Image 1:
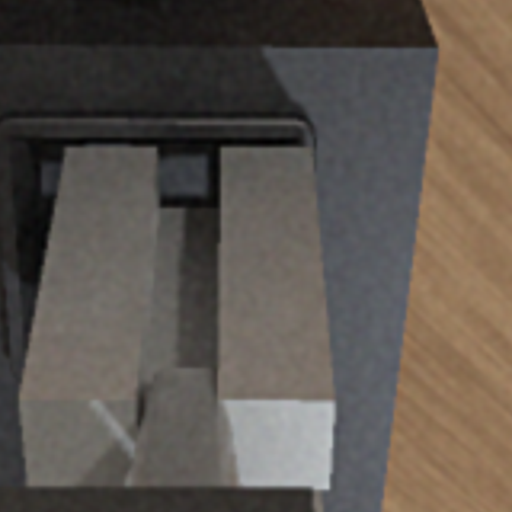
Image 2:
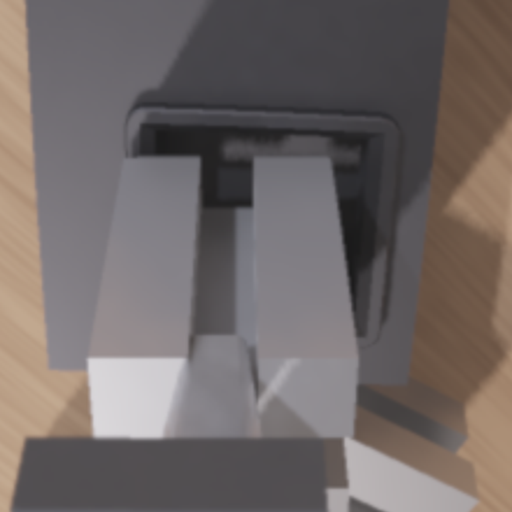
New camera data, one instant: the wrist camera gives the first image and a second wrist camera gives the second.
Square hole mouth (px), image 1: (155, 261)
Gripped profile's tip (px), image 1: (190, 253)
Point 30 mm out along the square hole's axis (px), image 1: (155, 401)
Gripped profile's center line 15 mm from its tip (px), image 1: (187, 318)
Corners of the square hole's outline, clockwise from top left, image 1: (25, 151), (282, 152), (270, 360), (39, 360)
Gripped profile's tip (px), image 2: (227, 246)
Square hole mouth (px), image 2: (258, 234)
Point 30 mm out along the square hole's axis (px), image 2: (251, 344)
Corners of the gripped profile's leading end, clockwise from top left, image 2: (123, 157), (330, 157), (323, 329), (132, 329)
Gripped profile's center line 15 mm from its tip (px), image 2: (226, 299)
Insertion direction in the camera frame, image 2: [0.04, -0.59, 0.81]
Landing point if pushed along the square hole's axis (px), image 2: (227, 244)
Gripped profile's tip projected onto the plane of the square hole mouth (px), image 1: (190, 249)

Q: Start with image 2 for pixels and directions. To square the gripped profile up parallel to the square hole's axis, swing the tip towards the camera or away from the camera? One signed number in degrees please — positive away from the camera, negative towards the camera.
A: 0

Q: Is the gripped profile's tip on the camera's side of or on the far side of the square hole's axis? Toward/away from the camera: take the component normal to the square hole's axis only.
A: Far side

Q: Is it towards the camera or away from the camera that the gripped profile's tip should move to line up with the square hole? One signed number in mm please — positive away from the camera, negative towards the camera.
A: -2.1

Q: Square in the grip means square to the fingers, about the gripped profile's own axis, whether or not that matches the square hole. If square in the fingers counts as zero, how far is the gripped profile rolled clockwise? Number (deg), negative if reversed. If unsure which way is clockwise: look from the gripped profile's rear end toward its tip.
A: 0

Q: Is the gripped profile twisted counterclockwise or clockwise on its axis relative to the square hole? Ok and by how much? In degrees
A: 1° counterclockwise

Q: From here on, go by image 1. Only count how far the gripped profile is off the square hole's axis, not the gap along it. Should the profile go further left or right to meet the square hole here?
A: left
